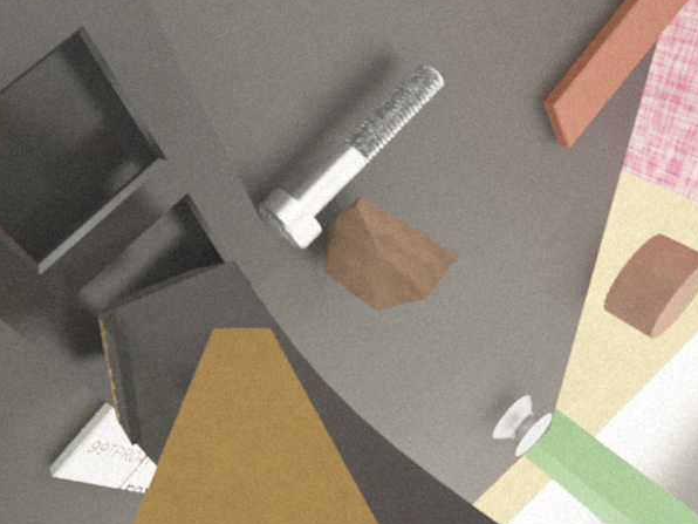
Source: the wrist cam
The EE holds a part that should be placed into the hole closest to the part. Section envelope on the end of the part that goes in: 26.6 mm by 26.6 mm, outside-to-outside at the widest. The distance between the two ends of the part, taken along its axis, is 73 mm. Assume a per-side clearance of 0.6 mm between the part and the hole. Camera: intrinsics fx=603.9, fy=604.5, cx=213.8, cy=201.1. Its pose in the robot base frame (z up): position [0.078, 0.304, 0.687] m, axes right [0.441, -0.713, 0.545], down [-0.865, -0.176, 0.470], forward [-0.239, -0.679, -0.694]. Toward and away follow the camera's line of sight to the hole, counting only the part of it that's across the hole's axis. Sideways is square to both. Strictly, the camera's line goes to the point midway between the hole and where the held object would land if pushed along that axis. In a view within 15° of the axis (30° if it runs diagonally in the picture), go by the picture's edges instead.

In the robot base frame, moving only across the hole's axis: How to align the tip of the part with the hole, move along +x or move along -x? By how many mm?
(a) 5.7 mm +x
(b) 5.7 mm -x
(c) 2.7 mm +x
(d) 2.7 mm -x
a

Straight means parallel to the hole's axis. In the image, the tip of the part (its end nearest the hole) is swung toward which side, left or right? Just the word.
right

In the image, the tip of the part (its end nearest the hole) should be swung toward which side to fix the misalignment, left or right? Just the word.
left

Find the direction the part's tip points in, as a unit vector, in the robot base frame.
[-0.02, -0.04, -1.00]

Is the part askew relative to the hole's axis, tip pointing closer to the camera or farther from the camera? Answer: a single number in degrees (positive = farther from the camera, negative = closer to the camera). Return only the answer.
3

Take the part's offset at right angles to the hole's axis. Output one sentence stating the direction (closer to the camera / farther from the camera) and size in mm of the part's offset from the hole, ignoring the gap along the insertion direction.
The part is 1.7 mm farther from the camera.

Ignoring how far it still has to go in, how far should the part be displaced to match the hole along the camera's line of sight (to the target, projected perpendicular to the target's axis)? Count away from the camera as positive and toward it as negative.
-1.7 mm

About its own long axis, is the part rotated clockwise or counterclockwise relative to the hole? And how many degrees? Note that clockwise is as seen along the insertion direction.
clockwise, 25°

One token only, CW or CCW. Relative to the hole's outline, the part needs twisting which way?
CCW
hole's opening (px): (163, 287)
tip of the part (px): (156, 320)
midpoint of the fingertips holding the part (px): (240, 429)
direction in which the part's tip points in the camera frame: [-0.52, -0.44, 0.73]
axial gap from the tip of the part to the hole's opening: 3.4 mm
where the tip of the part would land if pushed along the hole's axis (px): (147, 311)
